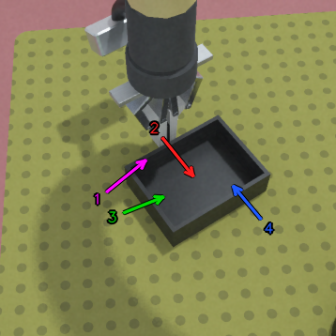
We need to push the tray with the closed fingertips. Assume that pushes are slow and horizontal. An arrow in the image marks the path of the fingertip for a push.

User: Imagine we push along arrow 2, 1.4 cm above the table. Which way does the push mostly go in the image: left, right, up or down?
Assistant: down

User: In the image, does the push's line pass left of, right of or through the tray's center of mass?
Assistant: Through it

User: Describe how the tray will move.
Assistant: It slides along with almost no turn.
